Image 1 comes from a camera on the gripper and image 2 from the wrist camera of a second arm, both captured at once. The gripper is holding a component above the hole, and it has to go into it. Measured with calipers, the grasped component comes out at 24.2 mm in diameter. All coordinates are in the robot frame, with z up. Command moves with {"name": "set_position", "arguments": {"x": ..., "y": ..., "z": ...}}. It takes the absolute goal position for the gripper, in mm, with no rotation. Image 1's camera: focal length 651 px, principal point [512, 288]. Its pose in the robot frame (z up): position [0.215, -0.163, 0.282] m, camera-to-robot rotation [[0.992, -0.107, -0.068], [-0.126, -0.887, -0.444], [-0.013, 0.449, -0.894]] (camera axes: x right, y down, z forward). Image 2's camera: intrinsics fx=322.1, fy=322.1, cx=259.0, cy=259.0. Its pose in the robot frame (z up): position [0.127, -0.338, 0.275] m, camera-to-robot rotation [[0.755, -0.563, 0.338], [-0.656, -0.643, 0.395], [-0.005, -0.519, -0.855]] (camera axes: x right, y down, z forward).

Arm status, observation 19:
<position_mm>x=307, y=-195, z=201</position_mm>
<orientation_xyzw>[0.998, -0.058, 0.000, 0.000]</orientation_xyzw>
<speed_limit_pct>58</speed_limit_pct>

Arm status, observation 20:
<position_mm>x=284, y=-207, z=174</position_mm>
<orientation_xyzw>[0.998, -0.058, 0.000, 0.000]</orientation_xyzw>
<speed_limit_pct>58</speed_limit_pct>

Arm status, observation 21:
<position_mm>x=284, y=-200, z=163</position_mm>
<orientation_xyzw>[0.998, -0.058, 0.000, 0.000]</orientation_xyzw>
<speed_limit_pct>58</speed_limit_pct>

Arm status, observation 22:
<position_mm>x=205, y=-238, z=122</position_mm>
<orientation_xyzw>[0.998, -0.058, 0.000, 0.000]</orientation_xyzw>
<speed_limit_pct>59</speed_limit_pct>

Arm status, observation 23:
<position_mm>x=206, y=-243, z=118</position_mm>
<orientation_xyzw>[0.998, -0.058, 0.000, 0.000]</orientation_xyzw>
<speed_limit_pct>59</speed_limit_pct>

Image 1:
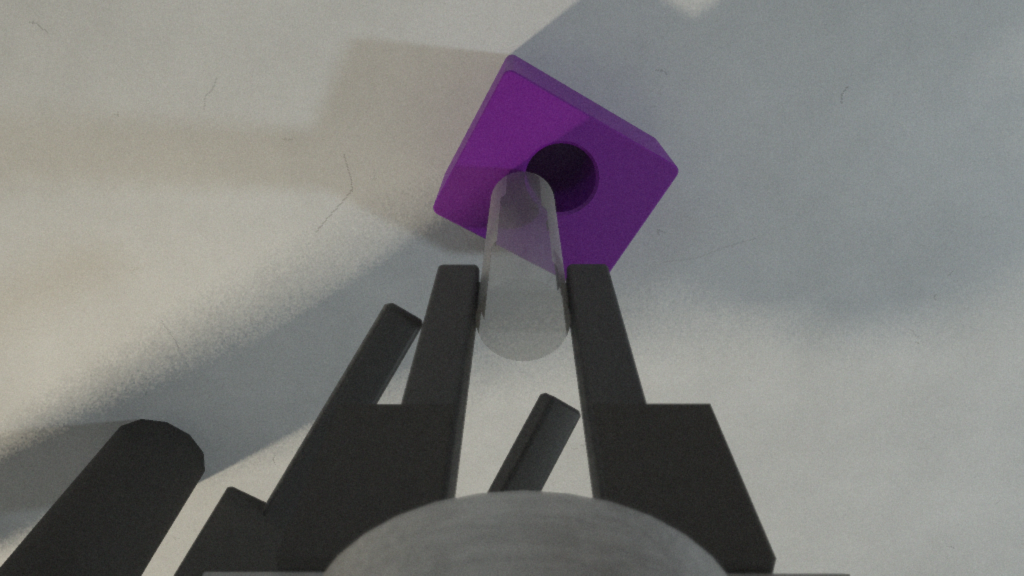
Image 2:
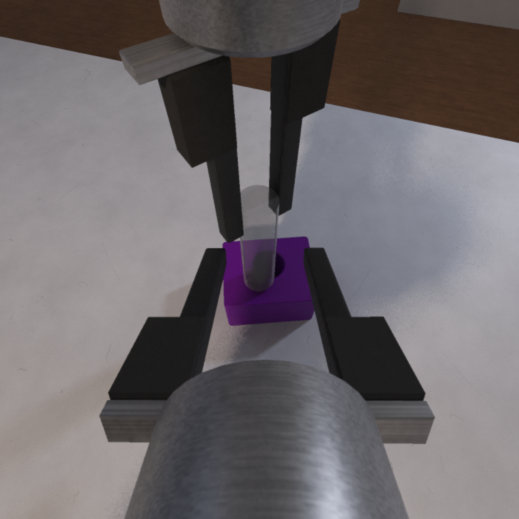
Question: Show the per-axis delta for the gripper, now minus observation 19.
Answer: x=-101, y=-48, z=-83

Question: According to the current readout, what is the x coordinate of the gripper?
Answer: 206 mm

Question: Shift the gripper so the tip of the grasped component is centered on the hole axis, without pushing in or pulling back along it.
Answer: {"name": "set_position", "arguments": {"x": 221, "y": -237, "z": 118}}
